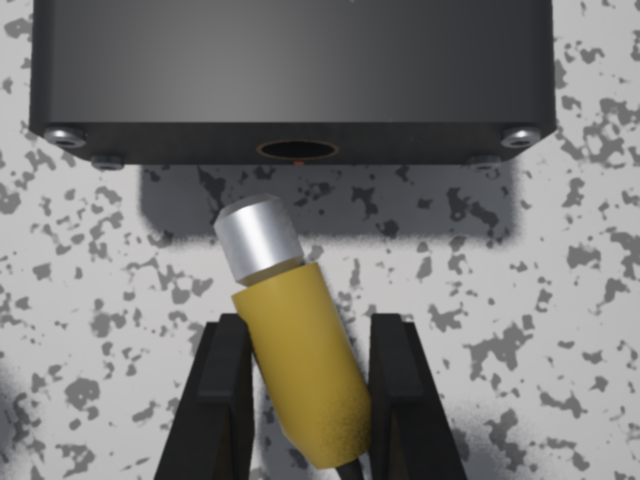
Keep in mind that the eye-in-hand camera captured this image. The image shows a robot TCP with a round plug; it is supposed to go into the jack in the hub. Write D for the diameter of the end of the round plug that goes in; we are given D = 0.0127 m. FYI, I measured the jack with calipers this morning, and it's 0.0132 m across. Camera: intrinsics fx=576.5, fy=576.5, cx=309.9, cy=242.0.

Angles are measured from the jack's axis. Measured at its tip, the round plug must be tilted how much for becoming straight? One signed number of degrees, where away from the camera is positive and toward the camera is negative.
-2°
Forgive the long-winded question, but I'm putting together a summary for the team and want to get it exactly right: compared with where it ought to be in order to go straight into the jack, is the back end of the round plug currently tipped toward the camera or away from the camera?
Toward
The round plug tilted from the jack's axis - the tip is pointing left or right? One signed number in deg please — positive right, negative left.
-22
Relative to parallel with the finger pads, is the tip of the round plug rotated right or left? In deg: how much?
22° left
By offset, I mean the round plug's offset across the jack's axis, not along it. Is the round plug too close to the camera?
Yes.
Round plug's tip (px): (244, 203)
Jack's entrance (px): (297, 150)
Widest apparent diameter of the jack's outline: 74 px
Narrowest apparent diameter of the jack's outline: 17 px
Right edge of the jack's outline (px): (334, 150)
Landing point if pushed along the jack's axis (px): (245, 146)
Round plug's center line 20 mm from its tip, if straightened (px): (243, 320)
